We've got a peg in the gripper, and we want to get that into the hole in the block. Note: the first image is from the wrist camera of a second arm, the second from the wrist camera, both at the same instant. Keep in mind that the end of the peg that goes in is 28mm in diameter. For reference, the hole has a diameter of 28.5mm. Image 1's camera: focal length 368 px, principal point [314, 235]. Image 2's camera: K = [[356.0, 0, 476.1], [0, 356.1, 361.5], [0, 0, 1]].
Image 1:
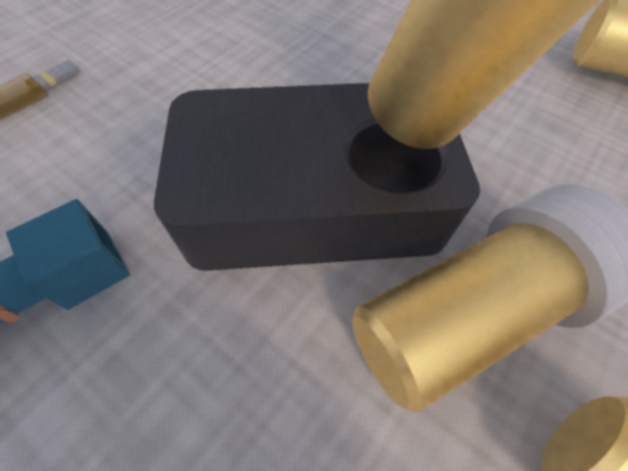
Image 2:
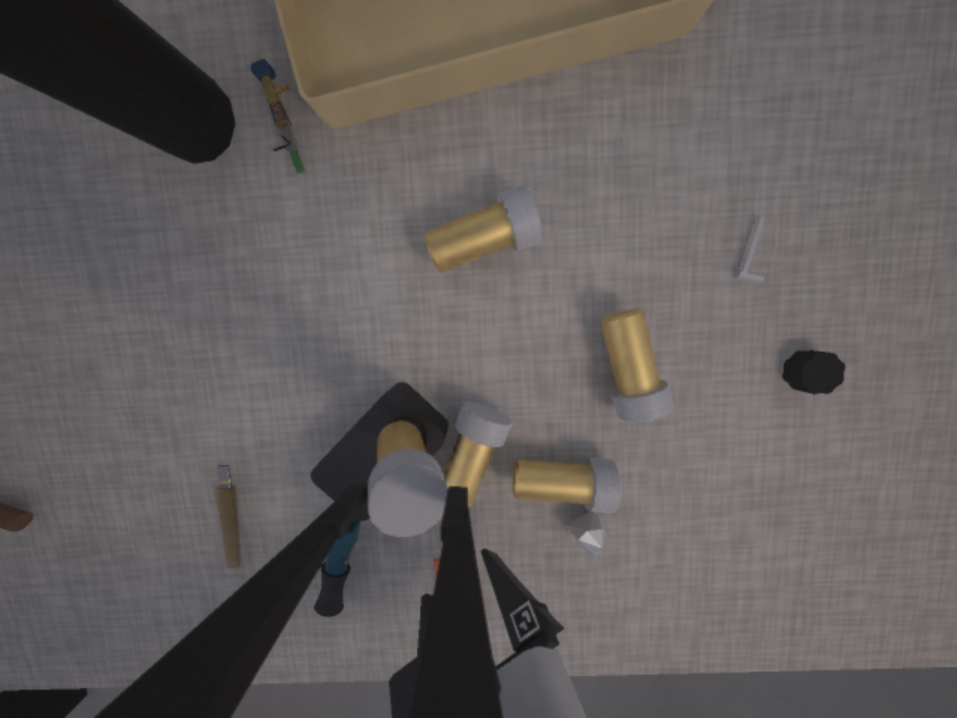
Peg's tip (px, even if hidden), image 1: [413, 106]
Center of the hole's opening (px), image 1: [396, 151]
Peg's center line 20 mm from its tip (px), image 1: [453, 53]
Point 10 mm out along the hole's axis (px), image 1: [403, 126]
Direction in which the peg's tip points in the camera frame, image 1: [-0.20, 0.28, 0.94]
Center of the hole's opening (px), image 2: [405, 438]
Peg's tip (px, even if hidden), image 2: [399, 440]
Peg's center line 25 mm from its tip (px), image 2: [402, 457]
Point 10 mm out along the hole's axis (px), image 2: [402, 444]
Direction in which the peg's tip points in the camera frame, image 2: [-0.27, -0.20, 0.94]
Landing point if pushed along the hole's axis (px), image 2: [404, 432]
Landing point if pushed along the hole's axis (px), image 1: [402, 142]
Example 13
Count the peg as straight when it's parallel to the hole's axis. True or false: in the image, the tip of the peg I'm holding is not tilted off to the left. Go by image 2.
False
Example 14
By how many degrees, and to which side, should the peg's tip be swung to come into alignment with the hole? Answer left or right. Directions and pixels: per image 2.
17 degrees, right
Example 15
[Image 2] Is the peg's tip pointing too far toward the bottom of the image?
No
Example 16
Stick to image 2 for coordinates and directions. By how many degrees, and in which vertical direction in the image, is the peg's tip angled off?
3° up
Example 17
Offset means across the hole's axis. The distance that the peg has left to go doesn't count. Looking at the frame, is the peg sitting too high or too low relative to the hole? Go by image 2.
Too high
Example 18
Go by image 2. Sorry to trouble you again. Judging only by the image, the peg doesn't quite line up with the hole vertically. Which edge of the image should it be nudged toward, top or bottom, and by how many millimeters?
Bottom, 4.4 mm
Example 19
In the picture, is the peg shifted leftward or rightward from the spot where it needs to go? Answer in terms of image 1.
It's shifted rightward.
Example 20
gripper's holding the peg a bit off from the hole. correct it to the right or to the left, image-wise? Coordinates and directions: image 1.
to the left
